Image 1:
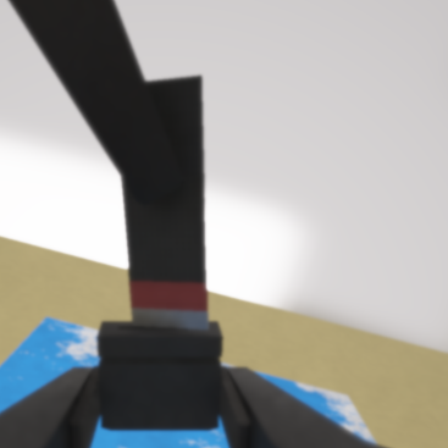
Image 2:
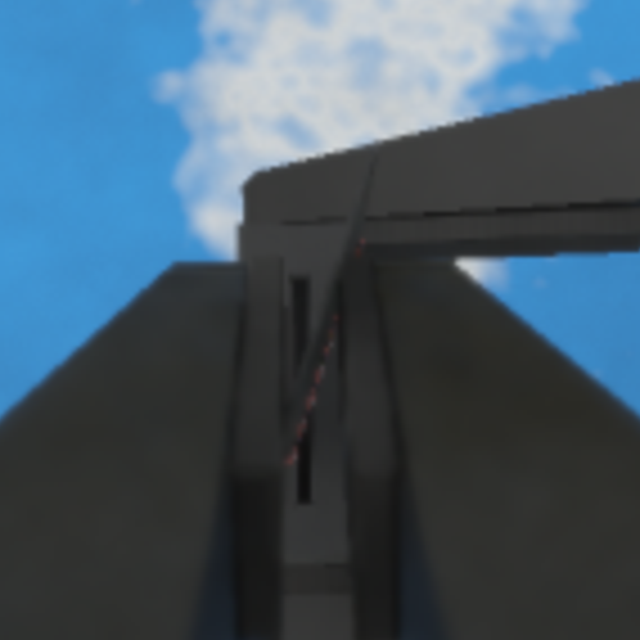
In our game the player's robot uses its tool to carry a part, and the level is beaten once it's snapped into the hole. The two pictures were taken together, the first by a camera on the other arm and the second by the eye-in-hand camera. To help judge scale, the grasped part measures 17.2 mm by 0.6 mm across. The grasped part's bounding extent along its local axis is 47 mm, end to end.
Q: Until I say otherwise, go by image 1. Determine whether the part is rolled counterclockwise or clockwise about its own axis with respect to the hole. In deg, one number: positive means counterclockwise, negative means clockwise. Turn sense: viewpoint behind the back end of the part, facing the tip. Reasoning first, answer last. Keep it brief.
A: Across its tip, its midline runs from [133, 325] to [207, 329]
Matched to the hole, that would run from [130, 329] to [208, 324]
So it's rolled about 19° clockwise
=> -19
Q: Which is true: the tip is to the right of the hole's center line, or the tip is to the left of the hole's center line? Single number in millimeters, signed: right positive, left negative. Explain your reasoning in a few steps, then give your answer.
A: Tip at [169, 327], hole at [159, 327]
Gap along the axis ≈ 0.6 mm
Pushed straight in, it lands at [169, 329]
Its miss has a component of 9.8 px right
Scale that way ≈ 4.6 px/mm
Offset = 9.8 / 4.6 = 2.1 mm
=> 2.1
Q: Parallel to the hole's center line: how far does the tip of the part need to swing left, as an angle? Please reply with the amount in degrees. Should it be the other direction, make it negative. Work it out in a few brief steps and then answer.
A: Tip at [169, 327]
30 mm back along its center line: [161, 181]
If it were straight, that would be at [170, 180]
The difference has a component of 9.2 px left
At about 5.16 px/mm, that's 9.2 / 5.16 = 1.8 mm
Its back end leans asin(1.8 / 30) = 3° that way, so its tip points right
=> 3
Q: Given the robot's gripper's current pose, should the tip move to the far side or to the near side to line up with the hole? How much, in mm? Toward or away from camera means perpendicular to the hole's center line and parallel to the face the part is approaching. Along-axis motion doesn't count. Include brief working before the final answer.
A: Tip at [169, 327], hole at [159, 327]
Gap along the axis ≈ 0.6 mm
Pushed straight in, it lands at [169, 329]
Its miss has a component of 2.4 px to the near side
Scale that way ≈ 1.51 px/mm
Offset = 2.4 / 1.51 = 1.6 mm
=> 1.6 mm to the far side
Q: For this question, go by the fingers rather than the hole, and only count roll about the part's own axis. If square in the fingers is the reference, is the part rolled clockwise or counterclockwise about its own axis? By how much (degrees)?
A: 19° clockwise
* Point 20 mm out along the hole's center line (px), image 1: [159, 234]
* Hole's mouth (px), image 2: [302, 387]
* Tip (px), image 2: [322, 358]
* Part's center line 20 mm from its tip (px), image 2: [324, 335]
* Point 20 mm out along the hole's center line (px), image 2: [300, 350]
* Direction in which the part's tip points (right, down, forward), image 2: [-0.03, 0.19, 0.98]
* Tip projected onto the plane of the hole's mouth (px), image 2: [322, 359]
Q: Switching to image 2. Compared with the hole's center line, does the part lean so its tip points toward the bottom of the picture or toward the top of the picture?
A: Up
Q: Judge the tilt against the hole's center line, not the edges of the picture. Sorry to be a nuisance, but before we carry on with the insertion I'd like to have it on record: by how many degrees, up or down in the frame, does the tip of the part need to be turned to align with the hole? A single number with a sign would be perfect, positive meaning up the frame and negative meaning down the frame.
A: -3°
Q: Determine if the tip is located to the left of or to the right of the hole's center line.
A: Right
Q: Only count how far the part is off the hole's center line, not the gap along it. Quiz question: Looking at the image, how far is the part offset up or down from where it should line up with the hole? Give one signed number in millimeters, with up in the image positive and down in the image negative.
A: +2.2 mm
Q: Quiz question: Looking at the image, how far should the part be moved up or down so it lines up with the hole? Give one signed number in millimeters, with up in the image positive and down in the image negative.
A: -2.2 mm
